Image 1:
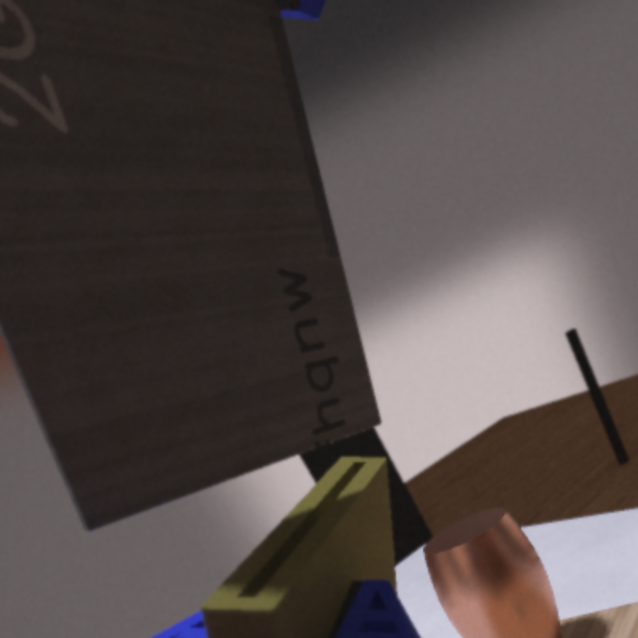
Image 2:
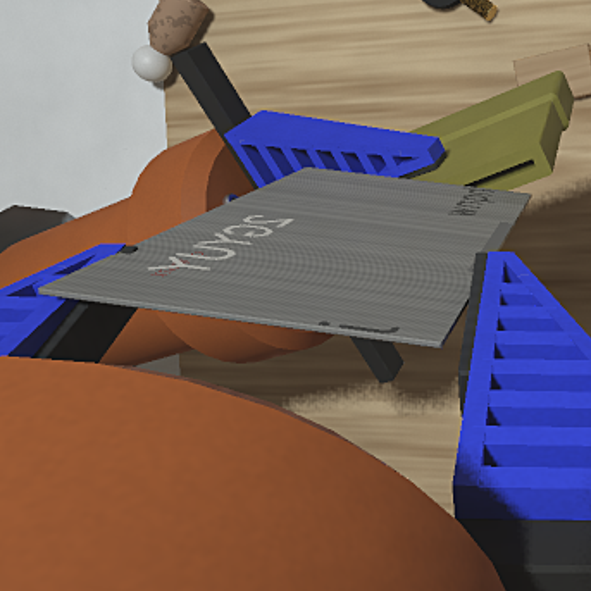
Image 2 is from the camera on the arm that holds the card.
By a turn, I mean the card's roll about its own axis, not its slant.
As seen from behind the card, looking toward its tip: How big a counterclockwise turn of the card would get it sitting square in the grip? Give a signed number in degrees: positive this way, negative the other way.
4.3

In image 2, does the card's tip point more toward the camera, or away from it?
Away

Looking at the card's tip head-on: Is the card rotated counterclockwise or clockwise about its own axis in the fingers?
Counterclockwise
